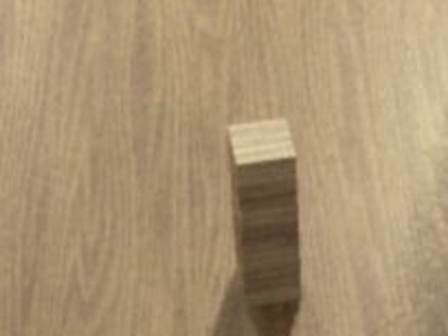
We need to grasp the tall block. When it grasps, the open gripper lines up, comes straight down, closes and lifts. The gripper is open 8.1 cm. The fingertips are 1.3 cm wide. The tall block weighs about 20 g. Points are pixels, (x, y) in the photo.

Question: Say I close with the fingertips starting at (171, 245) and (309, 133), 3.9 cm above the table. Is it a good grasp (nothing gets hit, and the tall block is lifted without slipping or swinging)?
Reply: No
